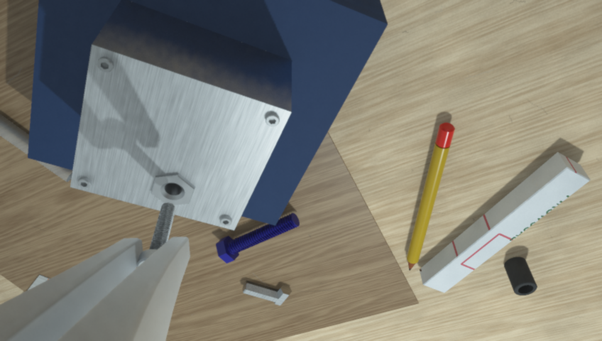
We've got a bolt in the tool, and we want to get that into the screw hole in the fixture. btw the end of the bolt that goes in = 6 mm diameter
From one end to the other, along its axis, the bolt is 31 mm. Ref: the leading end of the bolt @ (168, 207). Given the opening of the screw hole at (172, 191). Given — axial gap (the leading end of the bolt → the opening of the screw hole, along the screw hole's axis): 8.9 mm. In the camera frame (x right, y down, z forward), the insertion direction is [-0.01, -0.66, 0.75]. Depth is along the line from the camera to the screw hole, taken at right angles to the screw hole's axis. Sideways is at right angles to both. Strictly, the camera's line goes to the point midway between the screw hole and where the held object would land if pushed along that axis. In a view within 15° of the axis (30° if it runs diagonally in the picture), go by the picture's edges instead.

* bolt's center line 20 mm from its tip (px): (158, 244)
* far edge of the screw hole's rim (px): (171, 197)
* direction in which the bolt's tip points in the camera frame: [-0.01, -0.67, 0.75]
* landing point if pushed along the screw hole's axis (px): (172, 192)
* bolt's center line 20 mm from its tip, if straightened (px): (158, 244)
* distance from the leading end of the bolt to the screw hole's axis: 0.4 mm
